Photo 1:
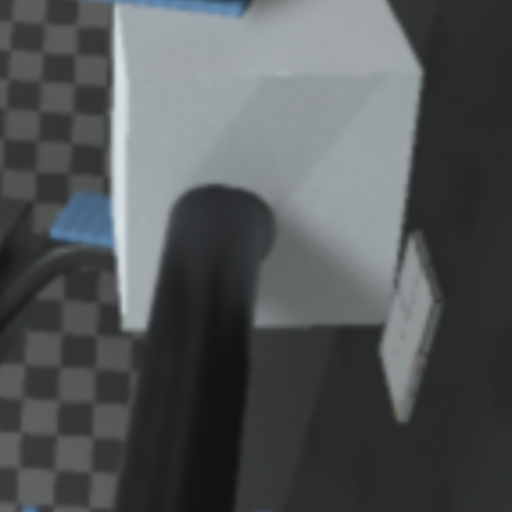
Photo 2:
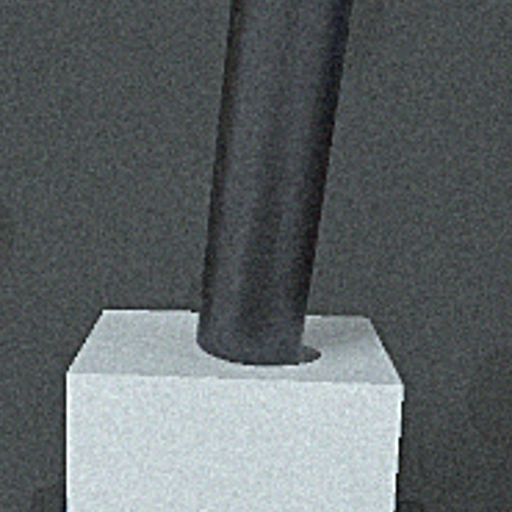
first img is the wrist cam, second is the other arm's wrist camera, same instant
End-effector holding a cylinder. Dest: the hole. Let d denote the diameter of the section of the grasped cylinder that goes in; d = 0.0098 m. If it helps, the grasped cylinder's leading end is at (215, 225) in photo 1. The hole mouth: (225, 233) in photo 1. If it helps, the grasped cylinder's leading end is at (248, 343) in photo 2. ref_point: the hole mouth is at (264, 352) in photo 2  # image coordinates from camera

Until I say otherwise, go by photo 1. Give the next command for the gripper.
Tilt the cylinder's tail end 11.3 degrees right, pivoting on its tip. Shift the cylinder 0.8 mm right and 1.8 mm away from the camera. Then guide it straight in.
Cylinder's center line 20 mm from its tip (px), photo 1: (196, 351)
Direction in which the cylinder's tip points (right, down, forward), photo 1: [0.16, -0.64, 0.75]
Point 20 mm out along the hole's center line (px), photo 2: (273, 133)
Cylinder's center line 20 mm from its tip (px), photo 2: (275, 128)
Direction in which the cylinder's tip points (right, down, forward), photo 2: [-0.08, 0.90, 0.44]
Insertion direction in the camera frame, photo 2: [-0.02, 0.97, 0.26]
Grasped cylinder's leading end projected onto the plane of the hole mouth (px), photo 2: (247, 354)
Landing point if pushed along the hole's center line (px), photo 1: (214, 220)
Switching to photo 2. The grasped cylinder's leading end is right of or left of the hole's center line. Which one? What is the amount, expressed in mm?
Left, 1.5 mm
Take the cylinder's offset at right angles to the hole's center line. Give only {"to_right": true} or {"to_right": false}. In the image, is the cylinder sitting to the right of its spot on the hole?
{"to_right": false}
